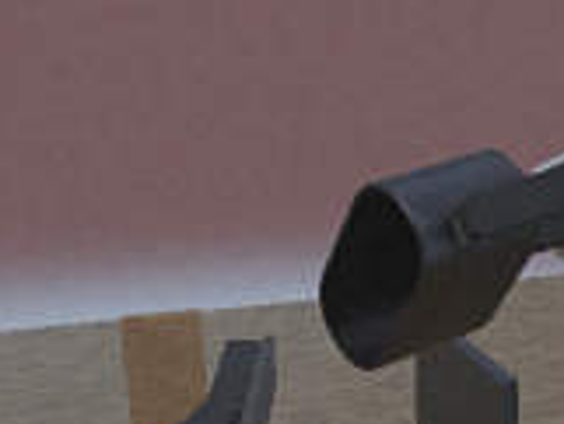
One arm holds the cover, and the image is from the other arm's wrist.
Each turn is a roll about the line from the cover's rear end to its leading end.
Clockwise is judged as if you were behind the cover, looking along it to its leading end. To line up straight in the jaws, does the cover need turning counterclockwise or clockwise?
Counterclockwise
